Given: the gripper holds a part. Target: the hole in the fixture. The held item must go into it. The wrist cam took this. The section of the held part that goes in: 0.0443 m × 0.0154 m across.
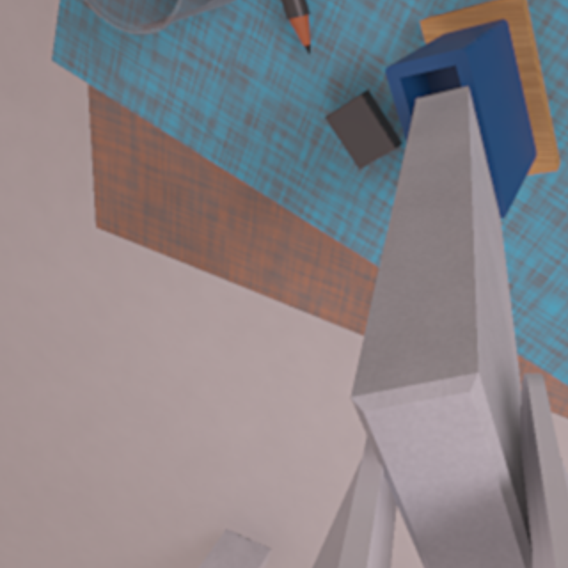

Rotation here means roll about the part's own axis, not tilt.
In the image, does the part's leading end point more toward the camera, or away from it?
away

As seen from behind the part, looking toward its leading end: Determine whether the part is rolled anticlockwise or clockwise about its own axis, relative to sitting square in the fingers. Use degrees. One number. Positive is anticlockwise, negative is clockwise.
14

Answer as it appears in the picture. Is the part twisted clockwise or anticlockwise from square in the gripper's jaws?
anticlockwise
